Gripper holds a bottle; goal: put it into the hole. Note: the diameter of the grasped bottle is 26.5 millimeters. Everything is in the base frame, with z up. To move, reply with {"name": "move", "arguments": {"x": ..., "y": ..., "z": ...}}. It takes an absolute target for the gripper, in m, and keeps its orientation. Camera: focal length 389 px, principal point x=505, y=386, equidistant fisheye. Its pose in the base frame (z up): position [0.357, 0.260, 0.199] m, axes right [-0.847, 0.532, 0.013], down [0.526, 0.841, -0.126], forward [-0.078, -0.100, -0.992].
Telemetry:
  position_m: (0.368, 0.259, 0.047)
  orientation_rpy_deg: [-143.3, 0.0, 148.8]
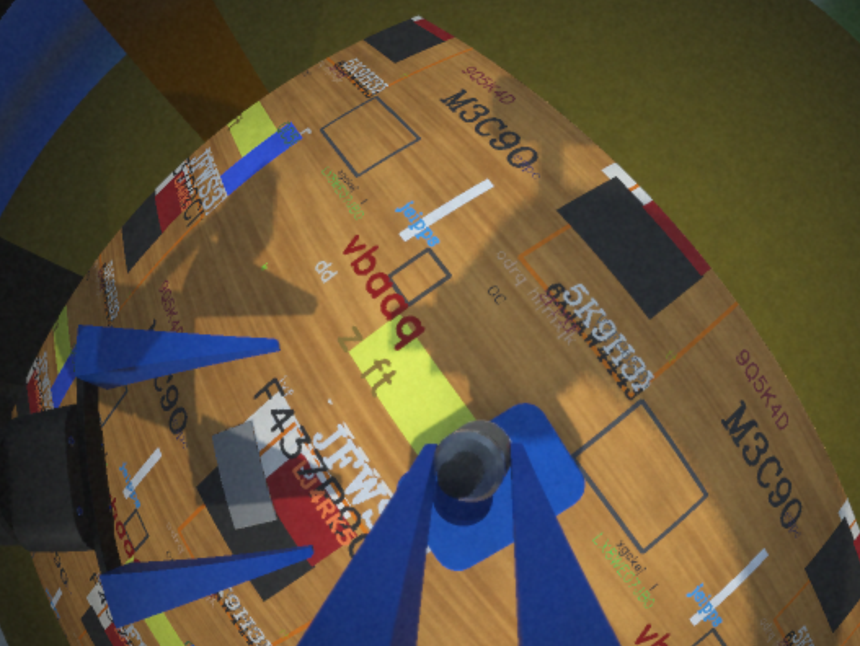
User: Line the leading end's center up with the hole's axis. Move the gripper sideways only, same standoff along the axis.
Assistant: {"name": "move", "arguments": {"x": 0.388, "y": 0.272, "z": 0.047}}
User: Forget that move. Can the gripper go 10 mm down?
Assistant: {"name": "move", "arguments": {"x": 0.368, "y": 0.259, "z": 0.037}}
